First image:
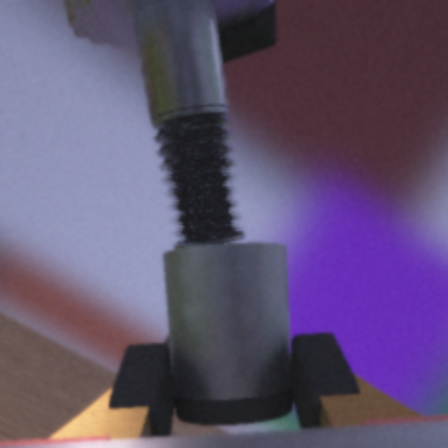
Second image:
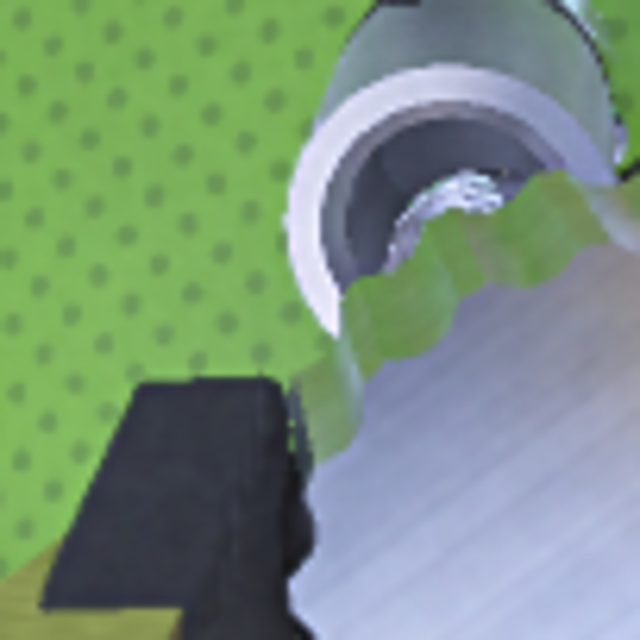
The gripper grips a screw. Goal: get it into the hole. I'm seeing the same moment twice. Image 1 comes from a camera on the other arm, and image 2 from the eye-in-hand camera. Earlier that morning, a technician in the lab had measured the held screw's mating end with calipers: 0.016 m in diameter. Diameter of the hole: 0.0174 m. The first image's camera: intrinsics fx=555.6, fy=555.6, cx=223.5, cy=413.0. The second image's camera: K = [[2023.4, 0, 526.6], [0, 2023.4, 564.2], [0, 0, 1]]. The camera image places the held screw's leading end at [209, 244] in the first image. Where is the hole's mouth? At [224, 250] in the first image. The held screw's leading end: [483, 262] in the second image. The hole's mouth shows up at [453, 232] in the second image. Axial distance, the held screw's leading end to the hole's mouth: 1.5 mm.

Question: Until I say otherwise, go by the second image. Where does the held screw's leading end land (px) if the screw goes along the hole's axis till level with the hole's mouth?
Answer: [483, 256]
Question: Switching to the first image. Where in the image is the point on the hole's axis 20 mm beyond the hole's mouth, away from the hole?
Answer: [218, 150]
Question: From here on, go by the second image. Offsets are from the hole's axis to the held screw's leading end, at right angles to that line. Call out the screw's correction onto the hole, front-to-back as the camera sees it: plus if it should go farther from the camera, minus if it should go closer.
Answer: -1.6 mm
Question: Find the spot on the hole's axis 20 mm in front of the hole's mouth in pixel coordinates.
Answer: [439, 326]
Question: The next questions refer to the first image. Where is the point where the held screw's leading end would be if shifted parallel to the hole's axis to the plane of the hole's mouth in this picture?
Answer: [210, 251]
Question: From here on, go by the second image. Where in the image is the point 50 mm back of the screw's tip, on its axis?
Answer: [623, 539]
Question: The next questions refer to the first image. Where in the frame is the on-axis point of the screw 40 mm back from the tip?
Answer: [174, 22]
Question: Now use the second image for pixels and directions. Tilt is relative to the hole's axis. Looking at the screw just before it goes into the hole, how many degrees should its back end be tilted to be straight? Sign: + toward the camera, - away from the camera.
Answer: -3°
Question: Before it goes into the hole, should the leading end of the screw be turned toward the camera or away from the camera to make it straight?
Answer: toward
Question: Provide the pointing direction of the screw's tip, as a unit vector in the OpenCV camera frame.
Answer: [-0.18, -0.44, 0.88]
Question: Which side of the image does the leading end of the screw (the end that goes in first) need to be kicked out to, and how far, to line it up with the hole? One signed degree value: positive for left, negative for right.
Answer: -11°
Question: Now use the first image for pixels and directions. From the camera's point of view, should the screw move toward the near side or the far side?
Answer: Toward the far side.
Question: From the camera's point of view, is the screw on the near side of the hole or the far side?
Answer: The near side.
